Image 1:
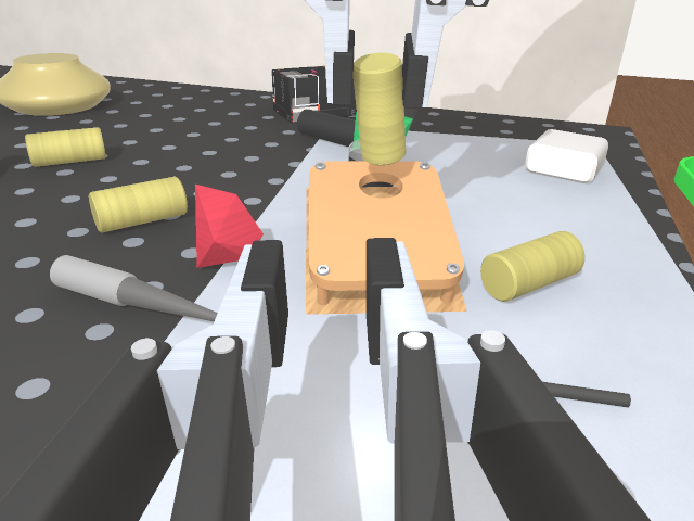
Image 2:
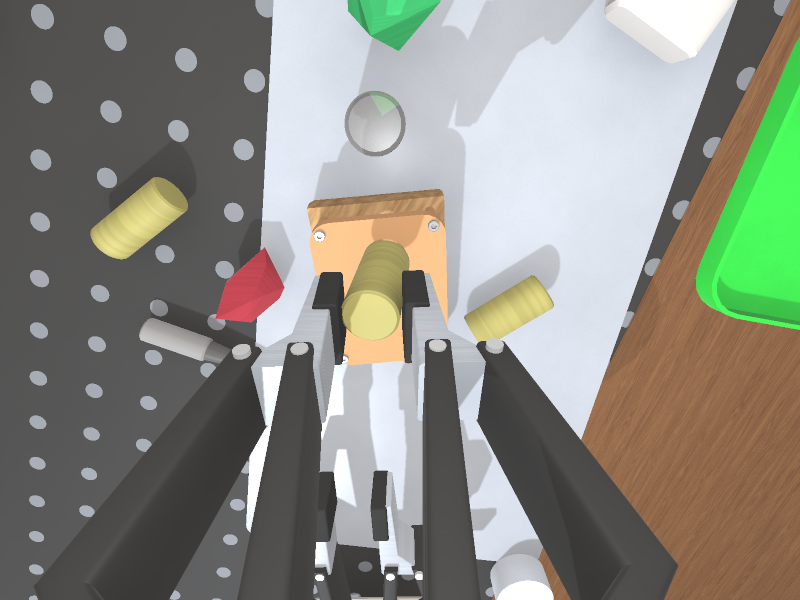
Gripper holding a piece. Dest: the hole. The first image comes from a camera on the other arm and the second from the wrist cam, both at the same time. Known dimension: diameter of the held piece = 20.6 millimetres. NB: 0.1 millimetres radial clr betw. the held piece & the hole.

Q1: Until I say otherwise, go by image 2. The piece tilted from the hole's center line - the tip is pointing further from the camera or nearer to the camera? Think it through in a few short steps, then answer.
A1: If it were straight, the piece would be seen about 28° from end-on
It's seen about 27° from end-on
Its rear end leans 28 - 27 = 1° nearer to the camera, so its tip points further from the camera
=> Further

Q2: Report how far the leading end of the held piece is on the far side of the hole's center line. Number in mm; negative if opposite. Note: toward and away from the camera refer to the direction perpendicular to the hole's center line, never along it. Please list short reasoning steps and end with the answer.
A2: Image 2: tip at (386, 261), hole at (385, 259)
Image 1: tip at (383, 154), hole at (381, 184)
Let g be the gap along the axis, d the offset away from image 2's camera, and s the offset to the right in image 2
s ≈ 0.4 mm
In image 2 it looks 1.0 mm out along the axis: 0.46 g + 0.89 d = 1.0
In image 1 it looks 13.9 mm out along the axis: 0.82 g - 0.57 d + 0.04 s = 13.9
Solving: g = 13.0 mm, d = -5.6 mm
=> -5.6

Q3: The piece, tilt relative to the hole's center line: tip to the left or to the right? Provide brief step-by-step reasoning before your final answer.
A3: Tip at (386, 261)
30 mm back along its center line: (375, 297)
If it were straight, that would be at (386, 299)
The difference has a component of 11.2 px to the left
At about 2.7 px/mm, that's 11.2 / 2.7 = 4.1 mm
Its rear end leans asin(4.1 / 30) = 8° that way, so its tip points to the right
=> Right
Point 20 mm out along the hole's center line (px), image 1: (384, 147)
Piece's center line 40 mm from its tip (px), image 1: (377, 70)
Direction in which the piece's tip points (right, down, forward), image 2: [0.11, -0.49, 0.87]
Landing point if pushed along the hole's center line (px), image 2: (385, 248)
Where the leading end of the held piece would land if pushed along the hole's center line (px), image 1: (381, 178)
